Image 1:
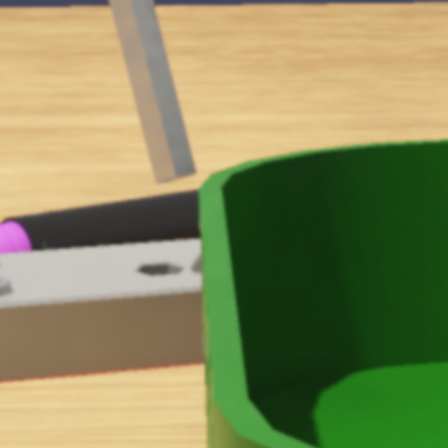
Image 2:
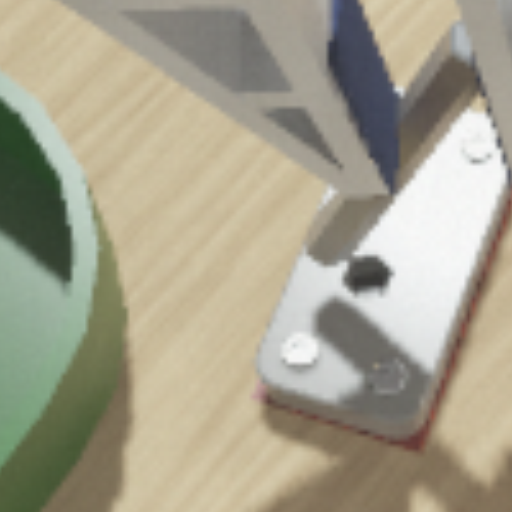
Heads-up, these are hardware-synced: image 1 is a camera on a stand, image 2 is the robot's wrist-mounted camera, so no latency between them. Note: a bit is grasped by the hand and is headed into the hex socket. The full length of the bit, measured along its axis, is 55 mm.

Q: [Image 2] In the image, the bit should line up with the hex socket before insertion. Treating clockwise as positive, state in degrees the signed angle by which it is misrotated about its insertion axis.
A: -19°
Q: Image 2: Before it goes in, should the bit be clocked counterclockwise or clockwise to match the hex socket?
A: clockwise
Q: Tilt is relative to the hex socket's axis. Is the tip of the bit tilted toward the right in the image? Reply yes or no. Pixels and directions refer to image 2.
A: no
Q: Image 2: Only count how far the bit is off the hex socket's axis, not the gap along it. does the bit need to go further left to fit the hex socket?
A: no
